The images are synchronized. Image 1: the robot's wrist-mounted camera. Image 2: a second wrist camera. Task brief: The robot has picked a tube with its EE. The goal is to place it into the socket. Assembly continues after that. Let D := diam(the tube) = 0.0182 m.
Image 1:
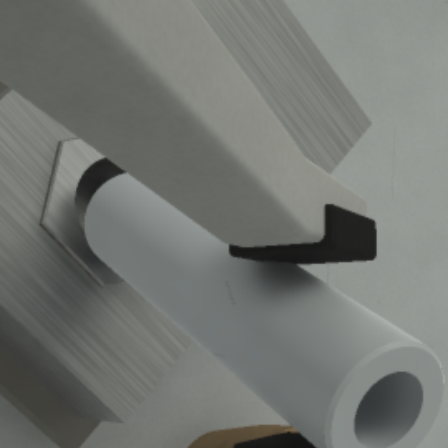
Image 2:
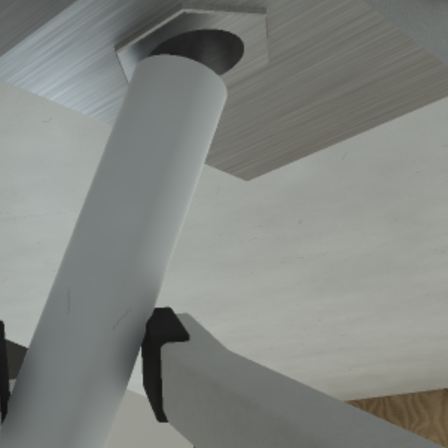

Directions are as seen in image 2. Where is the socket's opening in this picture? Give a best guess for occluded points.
(194, 58)
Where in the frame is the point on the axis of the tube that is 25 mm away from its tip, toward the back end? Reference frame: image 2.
(138, 200)
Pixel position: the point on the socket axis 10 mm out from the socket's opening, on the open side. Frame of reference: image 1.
(145, 197)
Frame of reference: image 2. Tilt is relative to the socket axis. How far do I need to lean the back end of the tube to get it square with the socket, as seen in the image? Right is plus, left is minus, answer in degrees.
24°
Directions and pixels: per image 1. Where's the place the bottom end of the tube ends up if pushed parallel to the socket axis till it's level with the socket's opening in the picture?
(118, 224)
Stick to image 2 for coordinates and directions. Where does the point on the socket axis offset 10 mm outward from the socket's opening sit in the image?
(201, 104)
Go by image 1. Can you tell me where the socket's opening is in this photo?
(122, 205)
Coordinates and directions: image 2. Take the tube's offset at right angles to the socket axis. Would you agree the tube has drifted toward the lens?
Yes
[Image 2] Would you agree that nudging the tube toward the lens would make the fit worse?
Yes
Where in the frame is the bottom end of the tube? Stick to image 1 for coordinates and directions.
(131, 220)
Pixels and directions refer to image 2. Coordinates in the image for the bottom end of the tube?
(179, 85)
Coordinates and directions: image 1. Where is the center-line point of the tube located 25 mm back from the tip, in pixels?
(193, 266)
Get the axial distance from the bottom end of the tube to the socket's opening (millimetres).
6.0
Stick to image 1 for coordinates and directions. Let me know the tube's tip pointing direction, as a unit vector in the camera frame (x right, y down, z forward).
[-0.55, -0.39, 0.74]
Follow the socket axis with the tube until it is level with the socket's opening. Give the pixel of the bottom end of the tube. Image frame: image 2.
(175, 57)
